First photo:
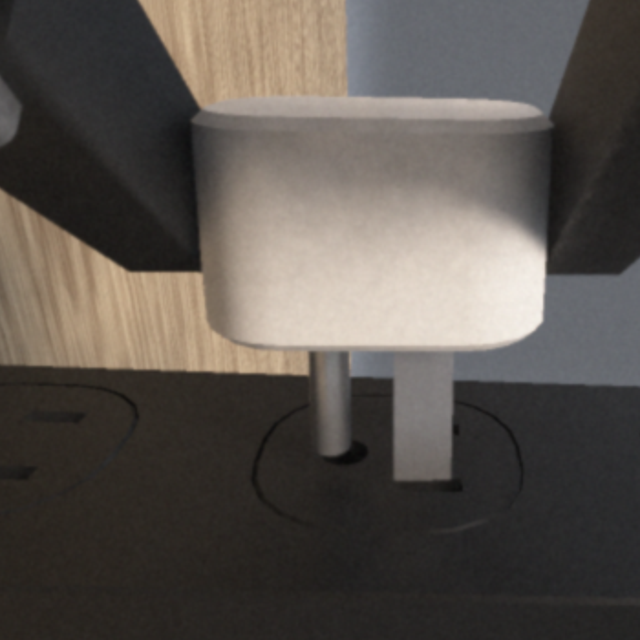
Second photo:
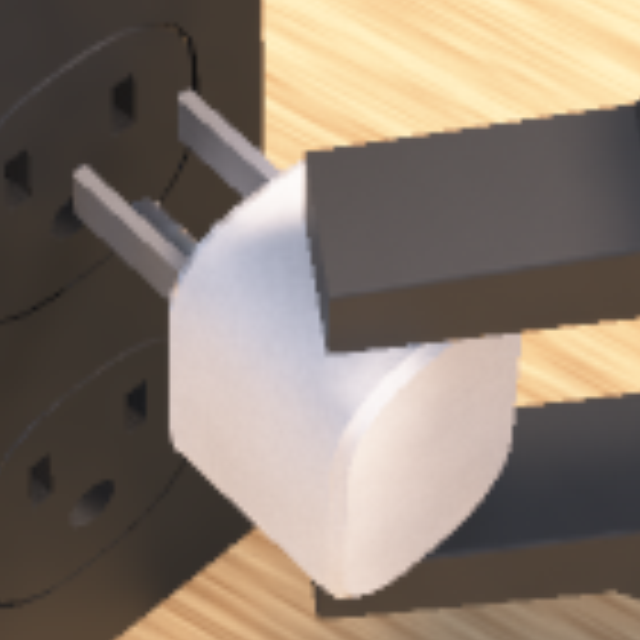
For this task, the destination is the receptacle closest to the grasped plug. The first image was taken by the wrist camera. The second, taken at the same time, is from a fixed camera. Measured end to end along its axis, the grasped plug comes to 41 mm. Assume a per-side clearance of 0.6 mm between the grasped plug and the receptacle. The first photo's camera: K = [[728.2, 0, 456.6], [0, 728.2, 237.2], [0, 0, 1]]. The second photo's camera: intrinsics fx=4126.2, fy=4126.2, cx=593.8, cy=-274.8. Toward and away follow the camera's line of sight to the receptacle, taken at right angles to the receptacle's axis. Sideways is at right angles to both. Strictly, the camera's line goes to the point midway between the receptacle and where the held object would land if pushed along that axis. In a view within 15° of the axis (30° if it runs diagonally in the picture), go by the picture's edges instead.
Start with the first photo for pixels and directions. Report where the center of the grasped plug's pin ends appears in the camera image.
[380, 447]
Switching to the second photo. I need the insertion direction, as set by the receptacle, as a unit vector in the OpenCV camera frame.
[-0.71, -0.54, 0.45]
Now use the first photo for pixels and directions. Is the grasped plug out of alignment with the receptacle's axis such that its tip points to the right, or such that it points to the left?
right
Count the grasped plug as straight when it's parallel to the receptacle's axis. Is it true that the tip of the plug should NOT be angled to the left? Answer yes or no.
no
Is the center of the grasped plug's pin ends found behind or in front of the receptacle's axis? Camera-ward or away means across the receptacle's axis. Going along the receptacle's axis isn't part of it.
in front
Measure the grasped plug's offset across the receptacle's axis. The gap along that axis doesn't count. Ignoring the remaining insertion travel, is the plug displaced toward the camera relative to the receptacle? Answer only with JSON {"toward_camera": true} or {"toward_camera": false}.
{"toward_camera": true}
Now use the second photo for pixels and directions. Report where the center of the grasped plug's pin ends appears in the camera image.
[130, 180]
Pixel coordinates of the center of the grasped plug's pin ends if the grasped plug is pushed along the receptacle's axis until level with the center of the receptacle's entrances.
[107, 159]
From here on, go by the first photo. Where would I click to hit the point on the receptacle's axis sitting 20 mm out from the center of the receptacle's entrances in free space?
[395, 306]
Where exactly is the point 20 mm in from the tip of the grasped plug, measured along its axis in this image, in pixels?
[378, 292]
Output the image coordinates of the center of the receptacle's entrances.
[390, 453]
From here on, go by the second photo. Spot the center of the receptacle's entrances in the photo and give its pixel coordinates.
[73, 176]
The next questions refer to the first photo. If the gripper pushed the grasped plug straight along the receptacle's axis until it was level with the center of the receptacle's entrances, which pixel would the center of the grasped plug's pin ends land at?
[379, 471]
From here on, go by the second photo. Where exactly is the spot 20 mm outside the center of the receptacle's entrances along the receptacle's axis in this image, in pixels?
[216, 305]
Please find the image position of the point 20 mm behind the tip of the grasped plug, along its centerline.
[274, 312]
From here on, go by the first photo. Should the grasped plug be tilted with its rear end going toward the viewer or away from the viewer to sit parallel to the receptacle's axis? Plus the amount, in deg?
0.0°
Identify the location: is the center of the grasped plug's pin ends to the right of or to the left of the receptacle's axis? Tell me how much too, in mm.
1.3 mm left
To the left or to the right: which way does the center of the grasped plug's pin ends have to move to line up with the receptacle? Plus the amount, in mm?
1.3 mm right
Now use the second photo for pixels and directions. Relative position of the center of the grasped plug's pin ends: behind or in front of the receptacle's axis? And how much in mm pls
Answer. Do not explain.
2.8 mm behind
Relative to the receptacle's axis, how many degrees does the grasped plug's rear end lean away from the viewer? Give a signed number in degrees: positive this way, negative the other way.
1.6
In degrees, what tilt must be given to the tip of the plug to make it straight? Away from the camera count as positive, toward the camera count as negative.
+1.6°
